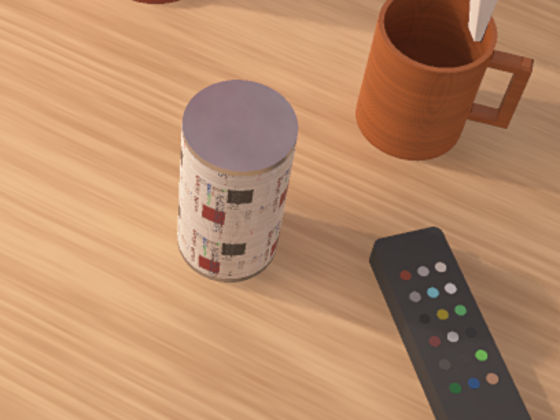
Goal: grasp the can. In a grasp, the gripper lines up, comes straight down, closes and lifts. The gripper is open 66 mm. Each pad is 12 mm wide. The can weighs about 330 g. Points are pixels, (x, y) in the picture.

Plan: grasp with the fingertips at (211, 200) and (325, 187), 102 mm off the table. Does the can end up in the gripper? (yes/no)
no
